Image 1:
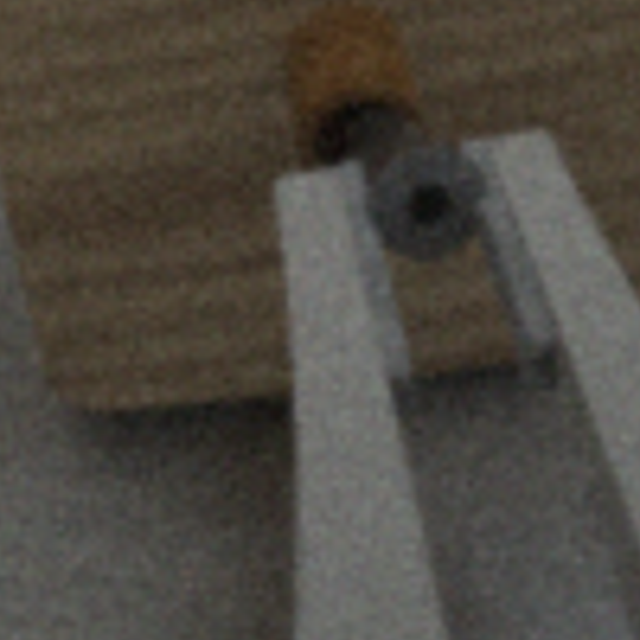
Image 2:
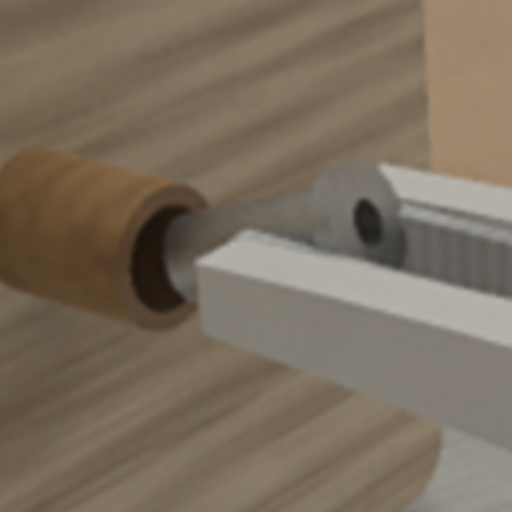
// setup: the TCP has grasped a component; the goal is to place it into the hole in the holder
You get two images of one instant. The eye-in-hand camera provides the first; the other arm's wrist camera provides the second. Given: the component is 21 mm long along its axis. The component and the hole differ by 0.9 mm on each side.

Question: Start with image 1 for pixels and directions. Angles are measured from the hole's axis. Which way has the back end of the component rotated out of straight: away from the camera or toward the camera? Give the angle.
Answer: Toward the camera, 19°
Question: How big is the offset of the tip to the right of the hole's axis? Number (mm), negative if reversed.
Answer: 2
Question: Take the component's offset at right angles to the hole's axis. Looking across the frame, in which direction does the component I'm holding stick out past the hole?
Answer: To the right.
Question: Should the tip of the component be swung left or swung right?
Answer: It should be swung right.
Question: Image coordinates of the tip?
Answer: (380, 149)
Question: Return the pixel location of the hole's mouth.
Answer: (361, 139)
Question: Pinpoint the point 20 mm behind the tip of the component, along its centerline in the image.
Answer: (427, 201)
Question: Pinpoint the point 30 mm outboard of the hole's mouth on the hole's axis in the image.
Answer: (397, 322)
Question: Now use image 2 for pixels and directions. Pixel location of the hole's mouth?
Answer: (168, 258)
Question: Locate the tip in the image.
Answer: (195, 259)
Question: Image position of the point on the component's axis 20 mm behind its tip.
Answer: (361, 224)
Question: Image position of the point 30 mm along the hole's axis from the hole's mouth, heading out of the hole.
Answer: (419, 330)
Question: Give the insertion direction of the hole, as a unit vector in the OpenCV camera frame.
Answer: [-0.86, -0.29, 0.42]
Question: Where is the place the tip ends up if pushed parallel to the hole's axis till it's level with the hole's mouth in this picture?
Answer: (181, 255)
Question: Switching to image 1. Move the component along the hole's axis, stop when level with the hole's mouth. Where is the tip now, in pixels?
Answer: (378, 140)
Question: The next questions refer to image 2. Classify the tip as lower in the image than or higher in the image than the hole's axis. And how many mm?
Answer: Higher, 1 mm
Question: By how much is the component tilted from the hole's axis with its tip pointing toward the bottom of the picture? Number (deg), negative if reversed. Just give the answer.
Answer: 21
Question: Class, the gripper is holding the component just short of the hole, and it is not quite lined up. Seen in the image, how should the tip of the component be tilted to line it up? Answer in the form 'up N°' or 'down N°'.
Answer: up 21°
